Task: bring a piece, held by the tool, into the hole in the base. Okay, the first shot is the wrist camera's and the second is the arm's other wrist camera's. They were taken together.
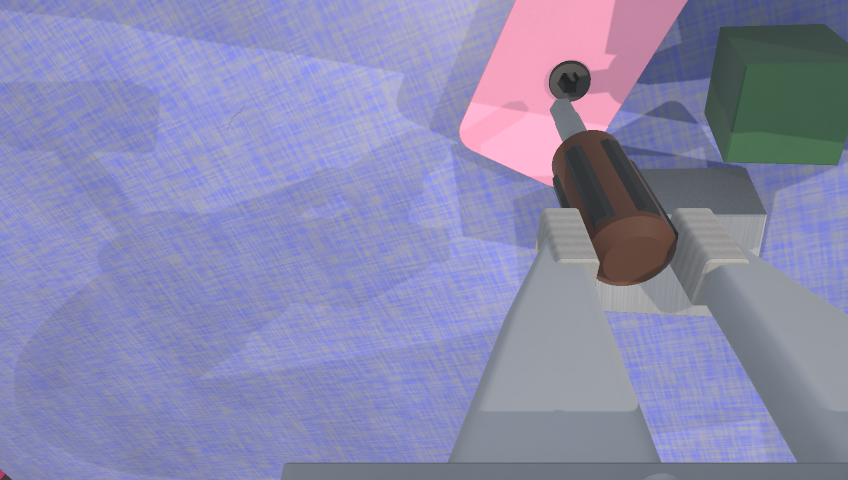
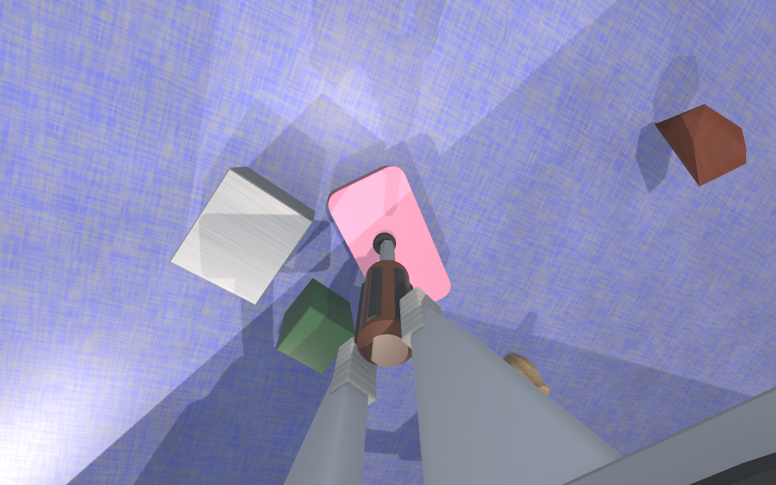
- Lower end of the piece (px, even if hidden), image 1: x=561, y=108
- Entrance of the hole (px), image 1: x=569, y=82
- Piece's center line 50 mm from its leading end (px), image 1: x=599, y=187
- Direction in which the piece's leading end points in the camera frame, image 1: [0.00, -0.59, 0.81]
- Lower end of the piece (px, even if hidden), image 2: x=387, y=245
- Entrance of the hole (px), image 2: x=384, y=244
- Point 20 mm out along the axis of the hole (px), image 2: x=392, y=254
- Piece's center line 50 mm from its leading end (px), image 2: x=387, y=296
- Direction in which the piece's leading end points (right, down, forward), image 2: [0.00, -0.41, 0.91]
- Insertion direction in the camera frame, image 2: [-0.20, -0.25, 0.95]
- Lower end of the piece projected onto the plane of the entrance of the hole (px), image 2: x=382, y=238
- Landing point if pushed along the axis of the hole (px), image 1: x=563, y=92

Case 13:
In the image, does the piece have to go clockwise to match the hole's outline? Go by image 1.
No.

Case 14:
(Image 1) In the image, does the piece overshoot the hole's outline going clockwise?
Yes.

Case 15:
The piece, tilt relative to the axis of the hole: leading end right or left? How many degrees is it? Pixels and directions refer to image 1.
Left, 14 degrees

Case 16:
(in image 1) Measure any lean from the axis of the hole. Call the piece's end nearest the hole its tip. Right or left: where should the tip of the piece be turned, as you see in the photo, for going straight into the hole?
right

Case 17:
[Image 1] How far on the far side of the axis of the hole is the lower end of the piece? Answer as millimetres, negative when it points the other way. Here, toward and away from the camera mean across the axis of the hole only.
3.6

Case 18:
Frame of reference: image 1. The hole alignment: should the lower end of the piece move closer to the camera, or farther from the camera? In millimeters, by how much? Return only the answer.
Closer, 3.6 mm

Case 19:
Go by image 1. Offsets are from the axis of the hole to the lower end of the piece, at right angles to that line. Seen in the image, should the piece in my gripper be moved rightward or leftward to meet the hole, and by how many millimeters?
Rightward, 1.6 mm

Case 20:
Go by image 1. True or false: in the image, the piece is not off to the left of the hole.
False

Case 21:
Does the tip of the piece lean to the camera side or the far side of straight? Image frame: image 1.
It leans to the camera side, by 2°.

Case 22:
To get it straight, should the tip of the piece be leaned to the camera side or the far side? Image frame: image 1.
Lean it 2° to the far side.
